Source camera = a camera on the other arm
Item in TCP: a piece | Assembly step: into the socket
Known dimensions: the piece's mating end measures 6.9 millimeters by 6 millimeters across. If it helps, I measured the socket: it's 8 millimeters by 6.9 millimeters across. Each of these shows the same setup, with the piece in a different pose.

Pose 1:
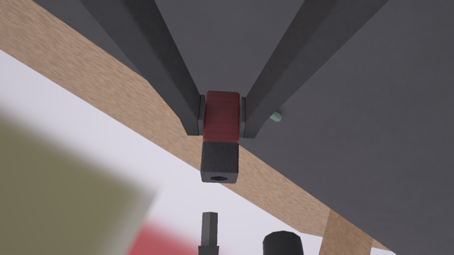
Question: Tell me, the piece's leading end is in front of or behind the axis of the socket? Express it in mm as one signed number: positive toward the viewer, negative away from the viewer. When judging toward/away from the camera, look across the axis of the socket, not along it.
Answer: 2.3
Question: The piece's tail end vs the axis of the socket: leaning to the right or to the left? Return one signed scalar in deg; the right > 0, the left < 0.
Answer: 1
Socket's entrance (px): (219, 178)
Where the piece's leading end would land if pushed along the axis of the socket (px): (212, 176)

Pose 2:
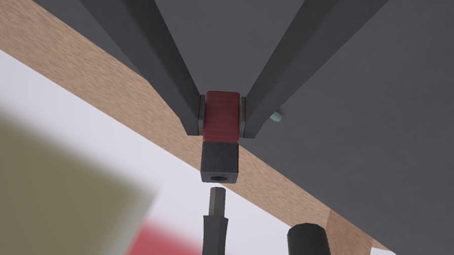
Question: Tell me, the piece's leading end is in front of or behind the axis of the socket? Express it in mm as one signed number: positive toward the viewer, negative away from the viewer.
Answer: -6.7
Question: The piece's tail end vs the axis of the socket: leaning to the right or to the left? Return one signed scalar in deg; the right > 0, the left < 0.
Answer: -1
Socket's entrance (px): (219, 178)
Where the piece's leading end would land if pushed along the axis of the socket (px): (218, 182)

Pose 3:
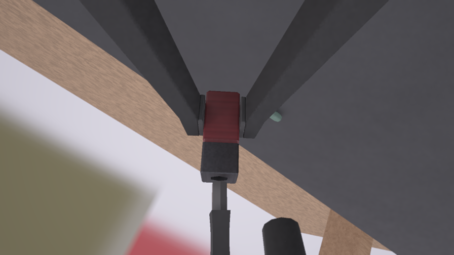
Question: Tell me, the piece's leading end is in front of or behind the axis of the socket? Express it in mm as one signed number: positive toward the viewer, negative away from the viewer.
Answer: -2.6
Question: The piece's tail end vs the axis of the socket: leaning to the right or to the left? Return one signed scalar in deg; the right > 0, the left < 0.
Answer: 3
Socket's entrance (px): (219, 178)
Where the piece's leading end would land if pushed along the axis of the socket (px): (219, 180)

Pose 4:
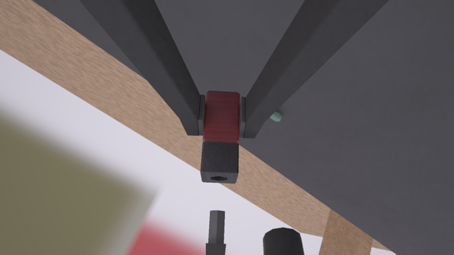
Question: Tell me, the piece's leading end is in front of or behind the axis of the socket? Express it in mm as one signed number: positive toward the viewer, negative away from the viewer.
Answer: 0.0
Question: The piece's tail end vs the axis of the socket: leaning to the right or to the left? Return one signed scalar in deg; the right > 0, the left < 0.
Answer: 0
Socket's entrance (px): (219, 178)
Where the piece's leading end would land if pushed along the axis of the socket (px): (219, 178)

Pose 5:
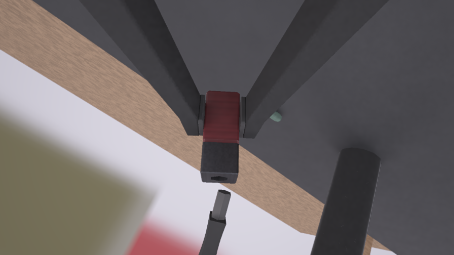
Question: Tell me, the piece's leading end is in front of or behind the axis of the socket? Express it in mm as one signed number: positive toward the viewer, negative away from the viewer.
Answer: -11.5
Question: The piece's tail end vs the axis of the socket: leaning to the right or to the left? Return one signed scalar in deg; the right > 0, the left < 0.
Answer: -12
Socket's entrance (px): (219, 178)
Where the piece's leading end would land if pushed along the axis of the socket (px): (224, 185)

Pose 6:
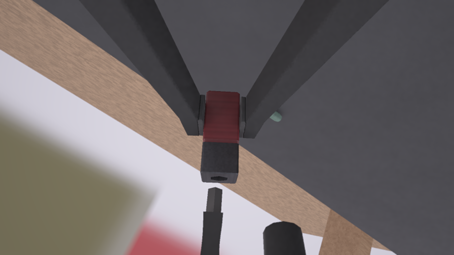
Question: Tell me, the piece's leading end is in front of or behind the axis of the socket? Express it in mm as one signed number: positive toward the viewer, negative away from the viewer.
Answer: -1.7
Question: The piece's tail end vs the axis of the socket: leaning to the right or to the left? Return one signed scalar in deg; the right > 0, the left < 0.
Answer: -1
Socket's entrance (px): (219, 178)
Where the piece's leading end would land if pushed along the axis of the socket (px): (215, 179)
